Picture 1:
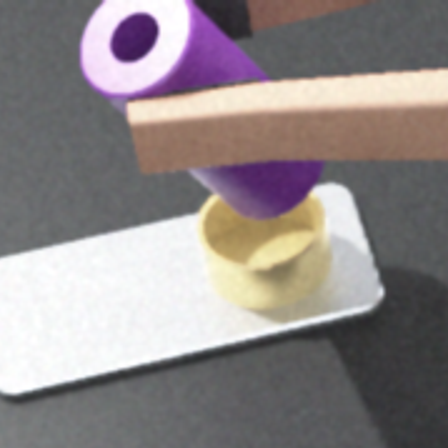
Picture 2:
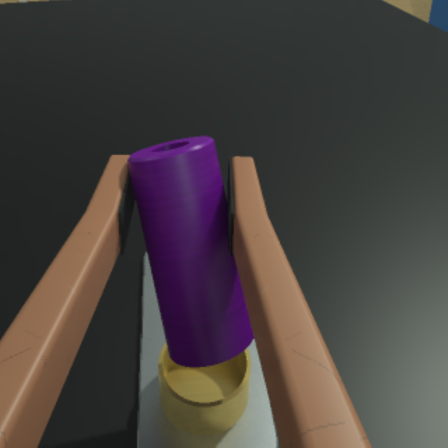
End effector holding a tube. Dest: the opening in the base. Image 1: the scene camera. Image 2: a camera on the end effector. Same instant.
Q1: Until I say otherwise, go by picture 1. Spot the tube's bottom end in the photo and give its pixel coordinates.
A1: (272, 165)
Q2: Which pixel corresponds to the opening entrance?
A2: (261, 222)
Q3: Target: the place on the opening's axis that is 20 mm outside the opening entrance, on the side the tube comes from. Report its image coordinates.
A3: (248, 154)
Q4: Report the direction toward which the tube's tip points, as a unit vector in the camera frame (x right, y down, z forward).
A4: [0.40, 0.29, 0.87]
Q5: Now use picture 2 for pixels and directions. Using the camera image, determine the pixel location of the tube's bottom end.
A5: (211, 340)
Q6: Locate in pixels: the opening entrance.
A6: (204, 361)
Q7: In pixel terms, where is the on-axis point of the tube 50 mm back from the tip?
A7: (175, 169)
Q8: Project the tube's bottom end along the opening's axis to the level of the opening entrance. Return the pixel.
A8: (211, 375)
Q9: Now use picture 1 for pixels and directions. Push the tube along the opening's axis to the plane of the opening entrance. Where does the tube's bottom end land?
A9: (280, 212)
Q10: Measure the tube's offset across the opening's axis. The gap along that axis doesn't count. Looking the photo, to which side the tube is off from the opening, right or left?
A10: Right
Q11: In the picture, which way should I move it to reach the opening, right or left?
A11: left
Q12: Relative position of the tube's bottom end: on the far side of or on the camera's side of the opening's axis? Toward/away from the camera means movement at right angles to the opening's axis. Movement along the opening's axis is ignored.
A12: Far side
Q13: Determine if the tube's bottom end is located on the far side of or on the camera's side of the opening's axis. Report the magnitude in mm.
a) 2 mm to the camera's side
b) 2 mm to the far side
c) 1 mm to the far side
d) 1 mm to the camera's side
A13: b
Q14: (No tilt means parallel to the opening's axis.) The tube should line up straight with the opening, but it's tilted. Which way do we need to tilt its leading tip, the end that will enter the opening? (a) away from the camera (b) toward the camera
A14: b
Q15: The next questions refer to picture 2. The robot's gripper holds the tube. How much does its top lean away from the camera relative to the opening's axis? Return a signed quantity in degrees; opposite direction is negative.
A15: 22.9
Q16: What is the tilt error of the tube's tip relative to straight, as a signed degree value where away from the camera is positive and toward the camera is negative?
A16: -22.9°
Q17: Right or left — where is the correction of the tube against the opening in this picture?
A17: Left
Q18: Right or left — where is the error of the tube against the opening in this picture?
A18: Right
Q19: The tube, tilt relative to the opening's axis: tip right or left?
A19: Right
